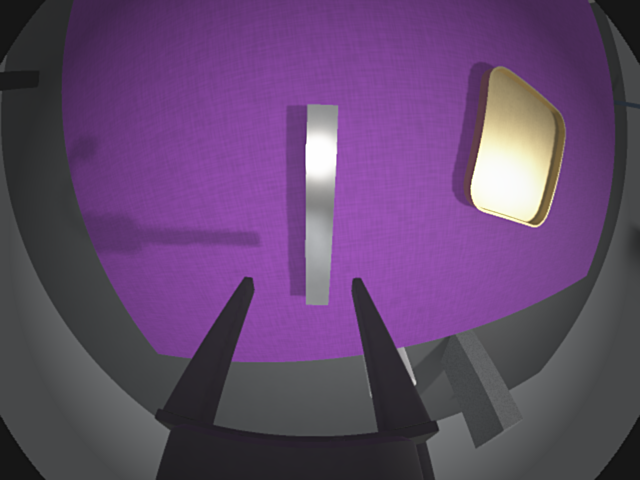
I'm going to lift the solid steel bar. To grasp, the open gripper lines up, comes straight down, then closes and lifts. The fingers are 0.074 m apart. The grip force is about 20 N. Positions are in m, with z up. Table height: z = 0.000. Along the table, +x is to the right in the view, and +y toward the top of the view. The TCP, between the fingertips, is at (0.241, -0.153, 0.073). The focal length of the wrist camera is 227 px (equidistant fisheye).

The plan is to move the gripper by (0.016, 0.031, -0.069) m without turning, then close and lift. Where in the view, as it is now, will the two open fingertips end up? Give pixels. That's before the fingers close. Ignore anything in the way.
(283, 214) and (360, 215)

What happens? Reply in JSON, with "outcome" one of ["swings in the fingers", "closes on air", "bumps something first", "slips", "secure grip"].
{"outcome": "secure grip"}

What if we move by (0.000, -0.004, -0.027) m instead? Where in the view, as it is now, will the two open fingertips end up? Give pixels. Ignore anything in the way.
(261, 268) and (347, 269)

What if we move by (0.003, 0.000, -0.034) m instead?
(266, 261) and (350, 262)
